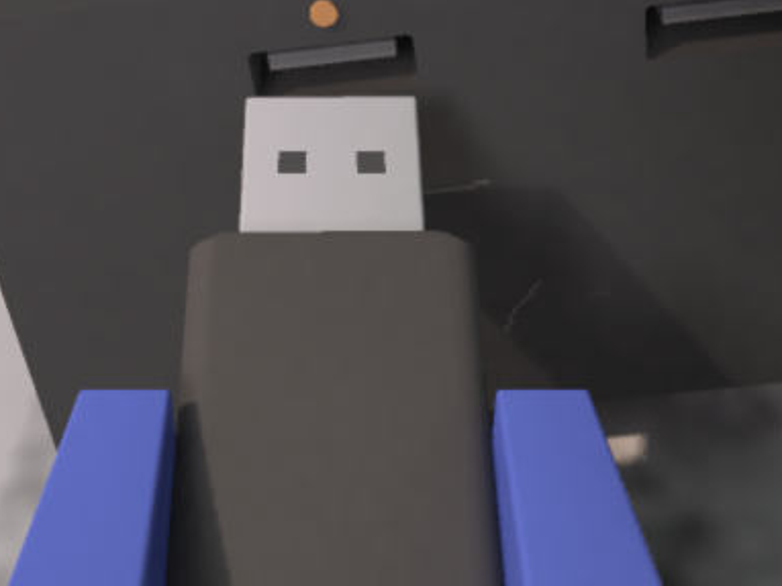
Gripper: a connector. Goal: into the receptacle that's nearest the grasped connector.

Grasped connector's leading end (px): [331, 114]
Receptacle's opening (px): [333, 71]
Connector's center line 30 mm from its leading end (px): [334, 544]
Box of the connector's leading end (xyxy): [245, 94, 416, 133]
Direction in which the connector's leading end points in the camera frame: [0.00, -0.73, 0.68]
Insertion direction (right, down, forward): [0.01, -0.49, 0.87]
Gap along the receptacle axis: 5 mm
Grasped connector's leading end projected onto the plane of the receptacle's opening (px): [331, 71]
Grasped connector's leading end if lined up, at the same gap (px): [333, 113]
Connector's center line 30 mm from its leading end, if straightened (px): [331, 452]
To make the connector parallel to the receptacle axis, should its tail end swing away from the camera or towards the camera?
Towards
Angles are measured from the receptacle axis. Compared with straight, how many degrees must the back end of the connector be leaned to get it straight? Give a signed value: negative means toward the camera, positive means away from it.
-18°
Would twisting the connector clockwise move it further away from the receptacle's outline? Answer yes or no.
Yes
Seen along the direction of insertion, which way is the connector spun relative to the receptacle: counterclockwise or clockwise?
It's spun clockwise.
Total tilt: 18°
